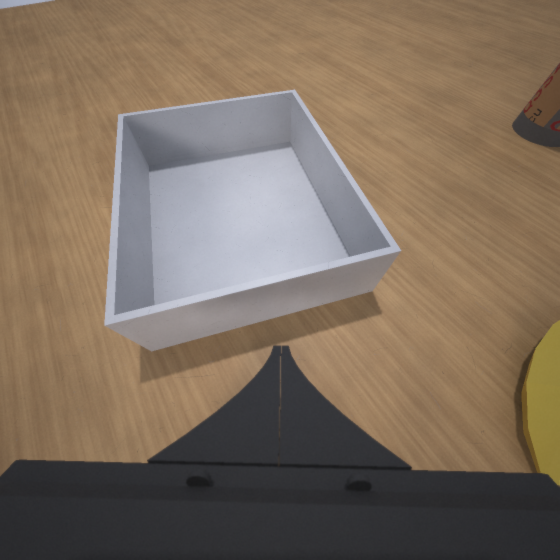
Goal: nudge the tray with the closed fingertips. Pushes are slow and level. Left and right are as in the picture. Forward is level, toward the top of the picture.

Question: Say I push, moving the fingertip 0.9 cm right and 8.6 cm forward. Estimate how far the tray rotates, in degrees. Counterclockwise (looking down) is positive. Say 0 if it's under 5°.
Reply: 14

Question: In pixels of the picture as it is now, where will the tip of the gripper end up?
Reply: [295, 209]

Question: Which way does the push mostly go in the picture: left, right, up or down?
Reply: up

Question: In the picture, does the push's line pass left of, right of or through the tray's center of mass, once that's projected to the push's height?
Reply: Right of it

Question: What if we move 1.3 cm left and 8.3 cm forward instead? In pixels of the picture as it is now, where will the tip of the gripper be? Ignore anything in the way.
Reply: [258, 212]

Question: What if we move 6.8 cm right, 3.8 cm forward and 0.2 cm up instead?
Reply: [414, 274]
